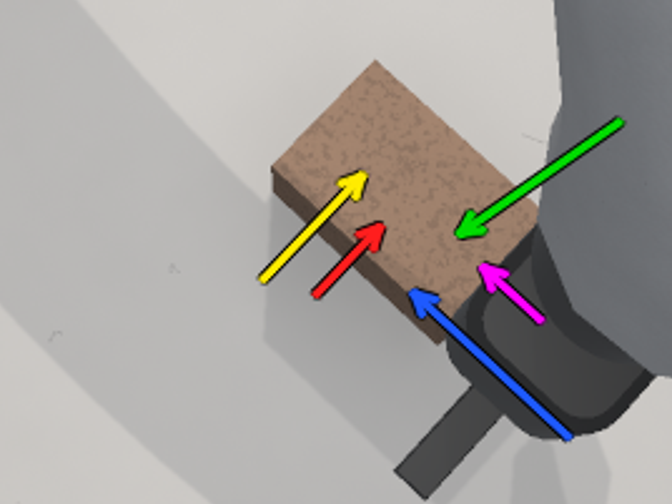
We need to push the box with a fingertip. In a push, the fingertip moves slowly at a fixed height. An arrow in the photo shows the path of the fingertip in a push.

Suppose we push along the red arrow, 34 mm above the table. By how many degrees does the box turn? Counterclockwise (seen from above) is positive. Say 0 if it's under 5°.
0
